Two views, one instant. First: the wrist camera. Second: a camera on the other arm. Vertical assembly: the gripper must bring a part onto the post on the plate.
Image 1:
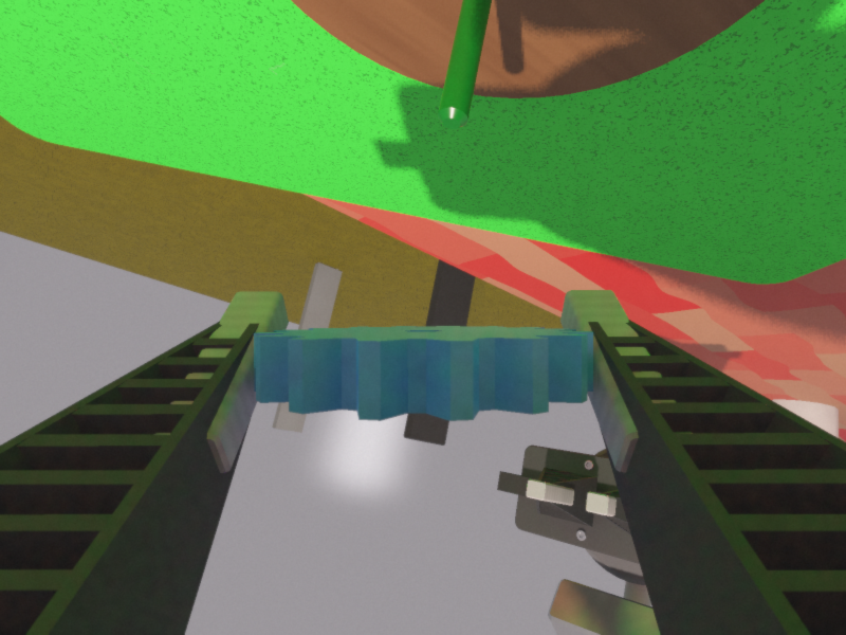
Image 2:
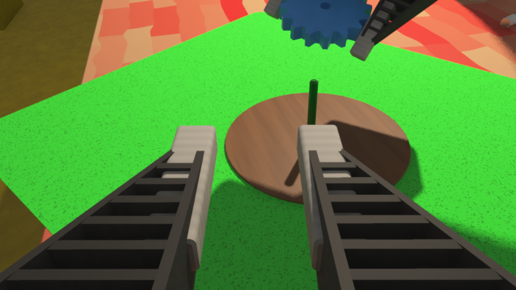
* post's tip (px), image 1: (451, 123)
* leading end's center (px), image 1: (423, 330)
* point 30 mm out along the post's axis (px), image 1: (417, 285)
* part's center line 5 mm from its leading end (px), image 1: (423, 363)
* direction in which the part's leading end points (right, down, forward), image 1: [0.00, -1.00, -0.01]
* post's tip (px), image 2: (314, 80)
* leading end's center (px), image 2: (323, 18)
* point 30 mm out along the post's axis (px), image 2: (317, 32)
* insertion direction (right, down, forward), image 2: [0.03, 0.79, 0.61]
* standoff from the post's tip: 0.0376 m
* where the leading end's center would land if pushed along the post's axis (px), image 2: (319, 79)
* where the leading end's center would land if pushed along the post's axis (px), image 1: (466, 118)

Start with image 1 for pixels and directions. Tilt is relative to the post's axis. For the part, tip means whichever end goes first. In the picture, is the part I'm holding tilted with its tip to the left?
Yes

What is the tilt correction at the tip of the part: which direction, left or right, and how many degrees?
Right, 11.9°

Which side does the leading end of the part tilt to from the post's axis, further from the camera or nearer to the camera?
nearer

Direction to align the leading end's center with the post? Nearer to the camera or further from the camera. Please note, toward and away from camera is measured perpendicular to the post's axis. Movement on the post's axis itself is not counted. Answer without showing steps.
further

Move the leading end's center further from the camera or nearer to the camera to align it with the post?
further

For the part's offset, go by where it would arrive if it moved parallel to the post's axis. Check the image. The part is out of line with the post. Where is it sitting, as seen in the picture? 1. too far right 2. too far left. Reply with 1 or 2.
1
